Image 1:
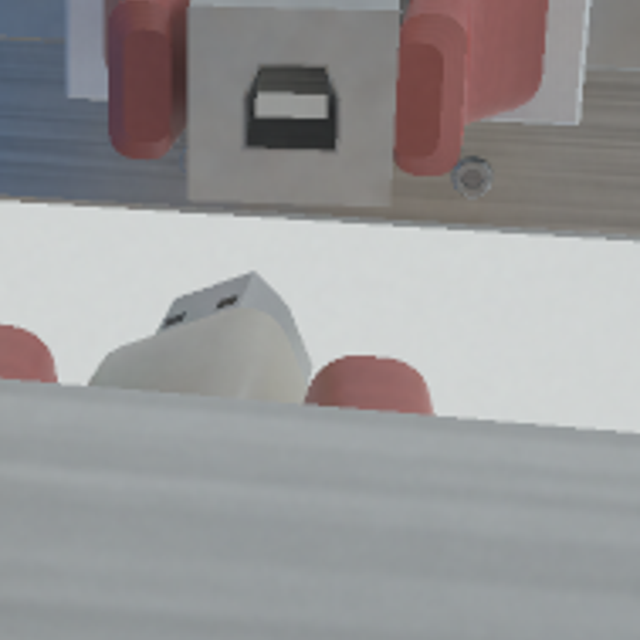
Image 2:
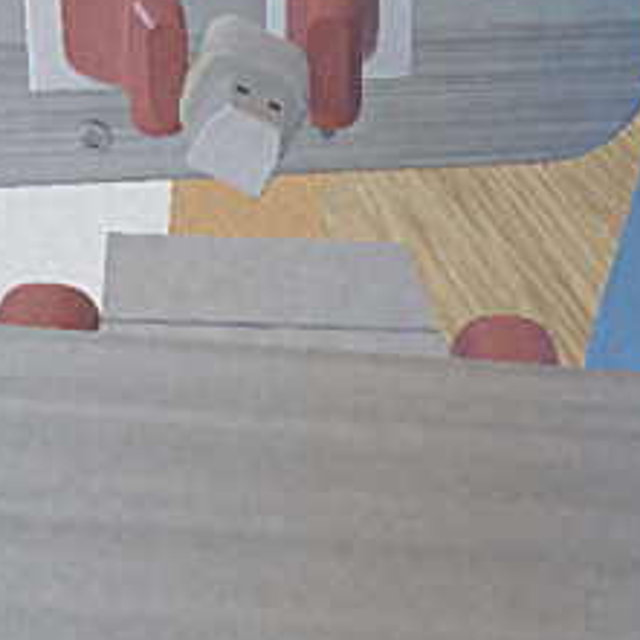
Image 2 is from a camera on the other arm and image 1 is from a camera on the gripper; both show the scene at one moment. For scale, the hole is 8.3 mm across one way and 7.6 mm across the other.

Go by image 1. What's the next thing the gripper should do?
Swing the grasped component's back end 4.7° right, pivoting on its leading end. Turn it 23.1° clockwise, as seen from its back end. Move the grasped component 2.0 mm right and 2.1 mm up in the image. Then push it straight in.
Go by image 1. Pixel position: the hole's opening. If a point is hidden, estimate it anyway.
(291, 107)
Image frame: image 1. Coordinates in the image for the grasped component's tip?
(236, 334)
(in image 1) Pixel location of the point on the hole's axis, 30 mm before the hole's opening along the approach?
(279, 204)
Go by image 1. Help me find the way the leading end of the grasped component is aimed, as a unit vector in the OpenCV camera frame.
[0.15, -0.34, 0.93]
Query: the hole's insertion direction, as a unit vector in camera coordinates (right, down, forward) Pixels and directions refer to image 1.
[0.07, -0.37, 0.93]
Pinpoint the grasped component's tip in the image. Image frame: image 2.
(239, 149)
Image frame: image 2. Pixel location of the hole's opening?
(249, 367)
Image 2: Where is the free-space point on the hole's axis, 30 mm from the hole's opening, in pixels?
(230, 207)
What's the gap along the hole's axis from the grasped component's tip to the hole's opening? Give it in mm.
52.0 mm
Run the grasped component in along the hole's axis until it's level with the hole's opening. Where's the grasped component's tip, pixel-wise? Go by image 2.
(276, 397)
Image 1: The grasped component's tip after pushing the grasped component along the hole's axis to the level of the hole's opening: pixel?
(269, 130)
